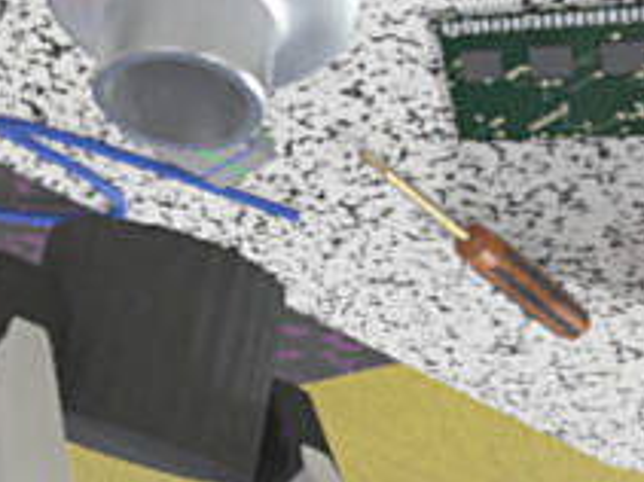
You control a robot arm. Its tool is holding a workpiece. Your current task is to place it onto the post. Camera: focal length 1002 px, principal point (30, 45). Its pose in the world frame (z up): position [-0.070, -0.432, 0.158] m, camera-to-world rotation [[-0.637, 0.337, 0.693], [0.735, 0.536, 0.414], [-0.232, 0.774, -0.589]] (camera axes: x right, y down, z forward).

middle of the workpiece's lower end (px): (165, 264)
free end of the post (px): (176, 104)
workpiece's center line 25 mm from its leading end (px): (127, 417)
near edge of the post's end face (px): (185, 53)
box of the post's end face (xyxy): [93, 51, 263, 151]
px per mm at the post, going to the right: 5.5
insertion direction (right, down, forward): [0.23, -0.77, 0.59]
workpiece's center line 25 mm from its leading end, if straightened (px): (140, 414)
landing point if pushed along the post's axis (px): (191, 110)
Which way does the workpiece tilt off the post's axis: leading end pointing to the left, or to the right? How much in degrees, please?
right, 4 degrees
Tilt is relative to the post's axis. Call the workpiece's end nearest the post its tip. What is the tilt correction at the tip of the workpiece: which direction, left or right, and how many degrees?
Left, 4°
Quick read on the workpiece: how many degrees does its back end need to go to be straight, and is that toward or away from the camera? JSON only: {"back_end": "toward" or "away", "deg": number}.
{"back_end": "toward", "deg": 10}
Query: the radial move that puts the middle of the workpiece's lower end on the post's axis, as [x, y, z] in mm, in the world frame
[1.1, -2.9, 0.0]
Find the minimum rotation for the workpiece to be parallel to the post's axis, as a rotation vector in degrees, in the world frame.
[4, -10, 0]
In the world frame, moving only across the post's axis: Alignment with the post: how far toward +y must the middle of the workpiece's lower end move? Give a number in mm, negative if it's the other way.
-2.9
